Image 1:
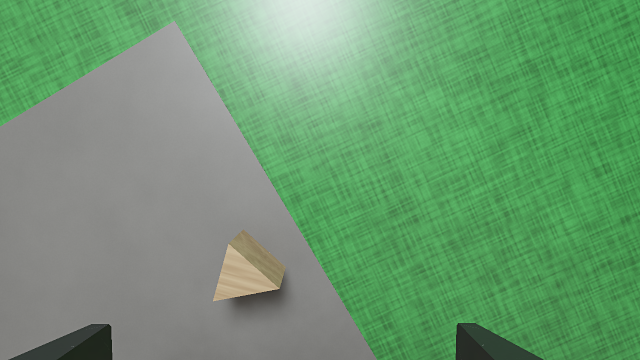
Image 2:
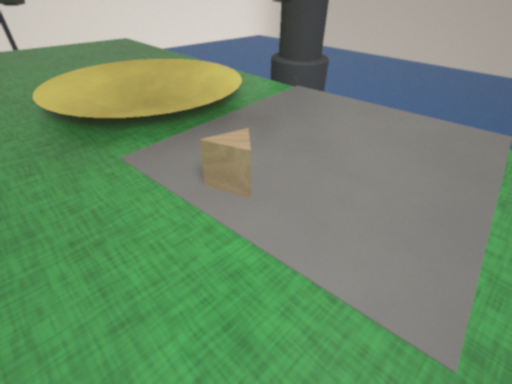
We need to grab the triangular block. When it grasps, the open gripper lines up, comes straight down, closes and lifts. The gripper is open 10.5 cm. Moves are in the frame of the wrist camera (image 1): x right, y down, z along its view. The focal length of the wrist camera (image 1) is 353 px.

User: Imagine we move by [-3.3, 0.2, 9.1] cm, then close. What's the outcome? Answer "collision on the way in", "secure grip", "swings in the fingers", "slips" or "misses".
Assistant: secure grip
